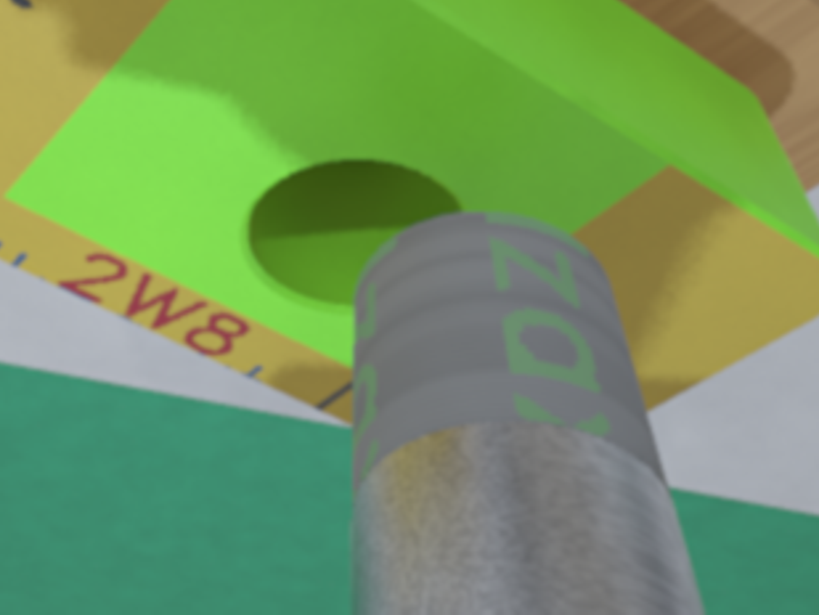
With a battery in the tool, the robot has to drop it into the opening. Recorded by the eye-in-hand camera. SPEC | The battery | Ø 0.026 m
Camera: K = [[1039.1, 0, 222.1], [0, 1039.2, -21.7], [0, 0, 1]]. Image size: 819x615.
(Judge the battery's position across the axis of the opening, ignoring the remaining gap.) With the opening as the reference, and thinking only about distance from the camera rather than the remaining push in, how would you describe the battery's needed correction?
Further from the camera
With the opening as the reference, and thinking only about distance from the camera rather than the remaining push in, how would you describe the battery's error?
Closer to the camera than the target
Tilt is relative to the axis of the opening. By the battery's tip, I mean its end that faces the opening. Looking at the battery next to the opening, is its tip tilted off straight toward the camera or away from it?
Its tip is tilted off away from the camera.
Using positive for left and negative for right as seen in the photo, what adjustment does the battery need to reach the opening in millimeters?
+13 mm
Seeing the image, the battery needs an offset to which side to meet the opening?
The left
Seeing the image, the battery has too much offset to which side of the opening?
The right
